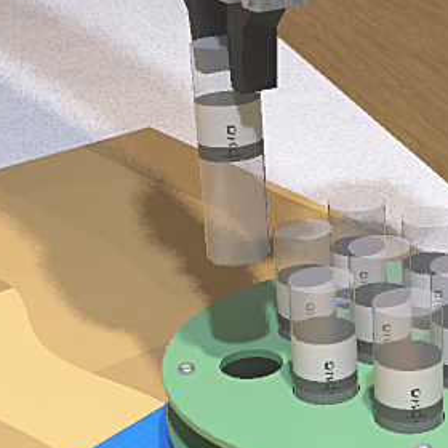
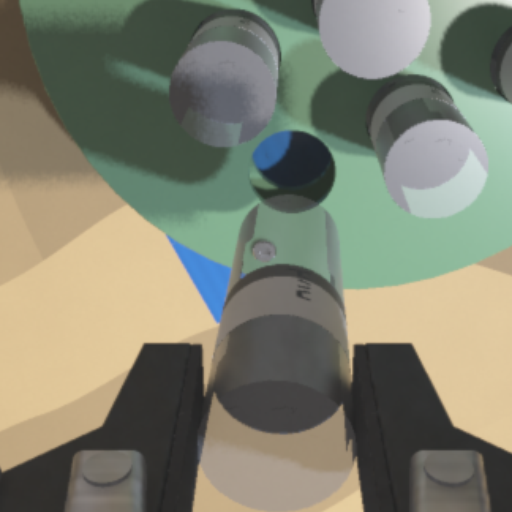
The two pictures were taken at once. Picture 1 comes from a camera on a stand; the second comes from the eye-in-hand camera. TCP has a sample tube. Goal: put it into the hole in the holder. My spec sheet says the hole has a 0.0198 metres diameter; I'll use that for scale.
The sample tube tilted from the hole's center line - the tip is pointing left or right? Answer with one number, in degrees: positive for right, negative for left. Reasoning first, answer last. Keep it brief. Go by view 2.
Tip at (288, 240)
50 mm back along its center line: (279, 387)
If it were straight, that would be at (287, 391)
The difference has a component of 8.2 px left
At about 7.61 px/mm, that's 8.2 / 7.61 = 1.1 mm
Its rear end leans asin(1.1 / 50) = 1° that way, so its tip points right
Answer: +1
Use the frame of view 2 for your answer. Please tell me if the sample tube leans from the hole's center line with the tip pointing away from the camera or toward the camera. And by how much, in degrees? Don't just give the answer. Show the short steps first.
Tip at (288, 240)
50 mm back along its center line: (279, 387)
If it were straight, that would be at (287, 391)
The difference has a component of 4.2 px toward the camera
At about 6.41 px/mm, that's 4.2 / 6.41 = 0.7 mm
Its rear end leans asin(0.7 / 50) = 1° that way, so its tip points away from the camera
Answer: Away, 1 deg
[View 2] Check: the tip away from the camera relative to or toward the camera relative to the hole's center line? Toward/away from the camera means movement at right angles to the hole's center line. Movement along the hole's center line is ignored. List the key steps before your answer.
View 2: tip at (288, 240), hole at (292, 172)
View 1: tip at (238, 256), hole at (251, 363)
Let g be the gap along the axis, d the offset away from view 2's camera, and s the offset to the right in view 2
s ≈ -0.7 mm
In view 2 it looks 12.5 mm out along the axis: 0.32 g + 0.95 d + 0.01 s = 12.5
In view 1 it looks 31.9 mm out along the axis: 0.89 g - 0.18 d - 0.42 s = 31.9
Solving: g = 35.7 mm, d = 1.1 mm
Answer: Away
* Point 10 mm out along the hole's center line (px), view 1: (249, 334)
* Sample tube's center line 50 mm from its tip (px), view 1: (226, 88)
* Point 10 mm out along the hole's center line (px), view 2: (292, 187)
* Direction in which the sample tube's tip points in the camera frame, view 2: [0.04, -0.40, 0.91]
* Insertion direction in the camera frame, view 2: [0.01, -0.41, 0.91]
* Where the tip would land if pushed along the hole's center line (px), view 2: (289, 177)
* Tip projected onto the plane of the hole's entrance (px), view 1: (247, 363)
